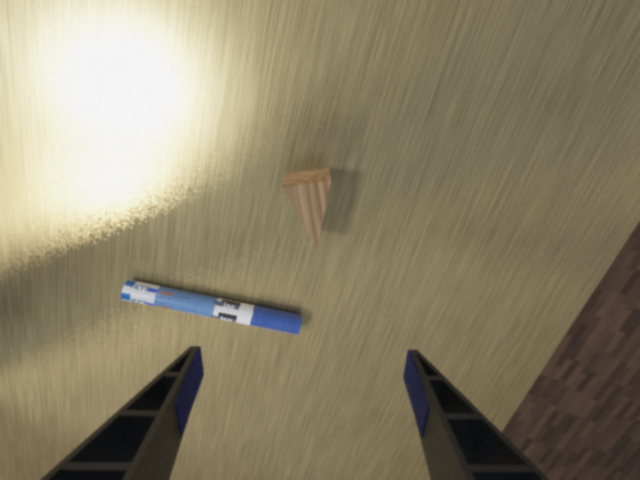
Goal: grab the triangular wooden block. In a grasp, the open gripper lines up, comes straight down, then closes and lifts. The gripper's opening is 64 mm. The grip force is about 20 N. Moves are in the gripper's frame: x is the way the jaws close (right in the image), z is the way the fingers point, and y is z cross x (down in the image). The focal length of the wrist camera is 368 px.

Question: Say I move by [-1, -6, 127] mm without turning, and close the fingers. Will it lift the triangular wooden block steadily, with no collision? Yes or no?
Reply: No

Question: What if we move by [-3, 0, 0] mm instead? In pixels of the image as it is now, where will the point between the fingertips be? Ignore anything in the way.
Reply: [294, 361]

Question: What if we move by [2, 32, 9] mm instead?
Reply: [309, 411]

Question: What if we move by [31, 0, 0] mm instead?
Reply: [402, 363]

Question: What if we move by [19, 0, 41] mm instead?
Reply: [352, 292]

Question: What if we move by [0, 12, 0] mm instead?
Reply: [304, 389]

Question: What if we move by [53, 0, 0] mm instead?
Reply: [469, 364]

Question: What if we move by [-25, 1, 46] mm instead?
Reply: [248, 287]
